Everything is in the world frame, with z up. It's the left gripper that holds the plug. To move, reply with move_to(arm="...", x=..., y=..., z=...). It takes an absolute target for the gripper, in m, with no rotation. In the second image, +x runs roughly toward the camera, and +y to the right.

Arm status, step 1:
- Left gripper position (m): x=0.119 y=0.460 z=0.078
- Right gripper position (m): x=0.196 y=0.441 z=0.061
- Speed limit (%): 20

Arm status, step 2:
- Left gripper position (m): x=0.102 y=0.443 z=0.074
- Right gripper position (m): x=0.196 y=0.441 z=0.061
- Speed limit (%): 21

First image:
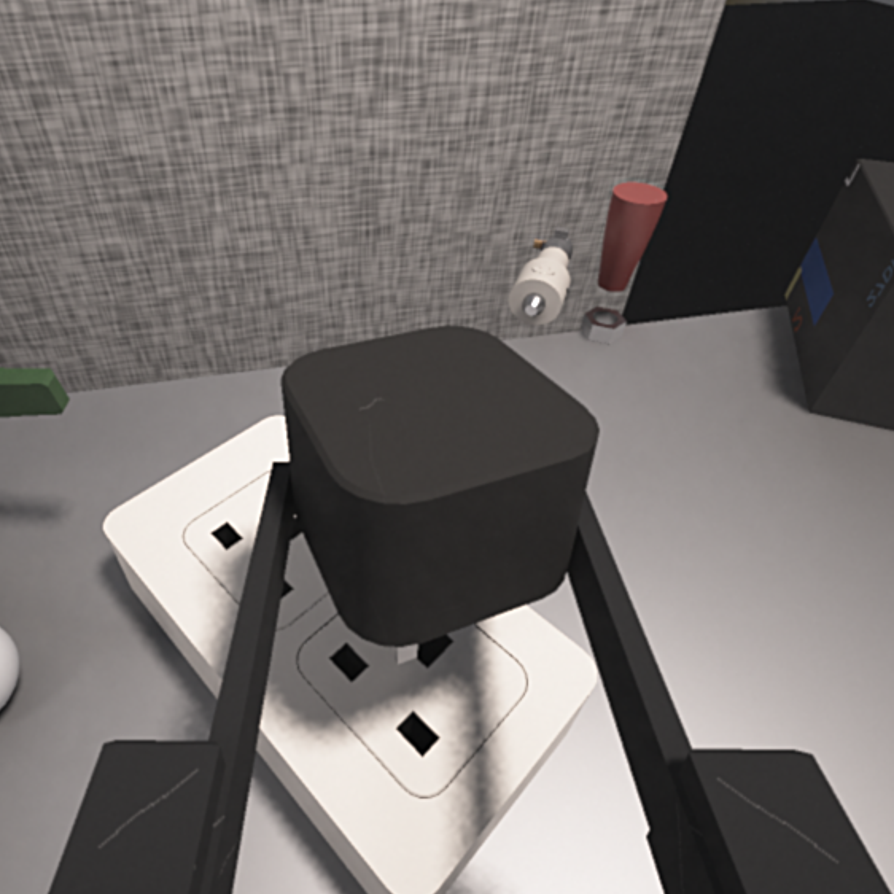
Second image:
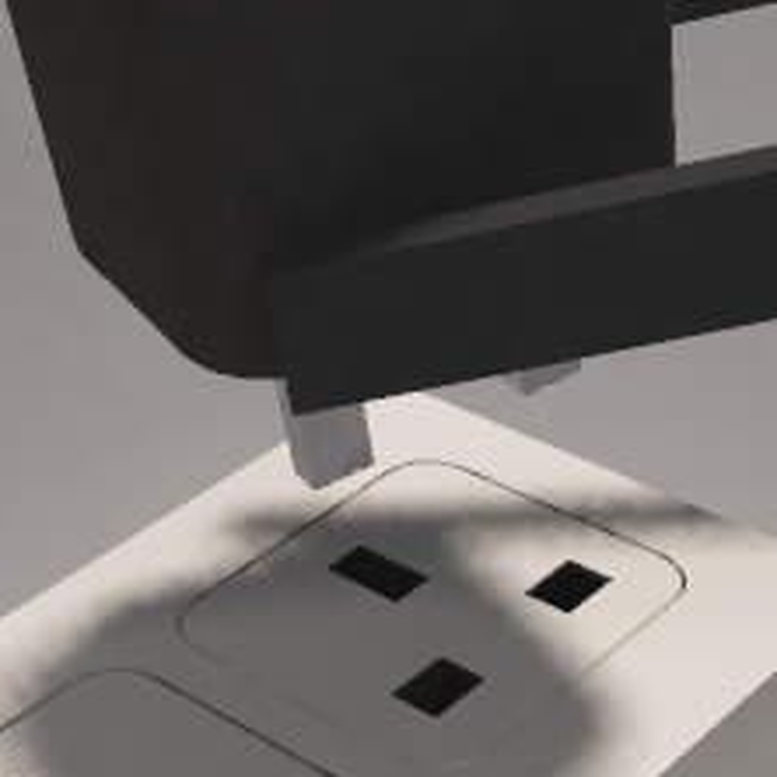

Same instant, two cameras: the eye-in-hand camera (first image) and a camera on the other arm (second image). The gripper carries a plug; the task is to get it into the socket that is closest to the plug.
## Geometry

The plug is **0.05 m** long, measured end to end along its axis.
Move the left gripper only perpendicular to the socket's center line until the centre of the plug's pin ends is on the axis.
move_to(arm="left", x=0.103, y=0.448, z=0.074)
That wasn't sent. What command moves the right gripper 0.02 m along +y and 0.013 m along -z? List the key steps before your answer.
Now at x=0.196 y=0.441 z=0.061
Move by x=0.000 y=0.020 z=-0.013
x: 0.196 + 0.000 = 0.196
y: 0.441 + 0.020 = 0.461
z: 0.061 - 0.013 = 0.048
Answer: move_to(arm="right", x=0.196, y=0.461, z=0.048)
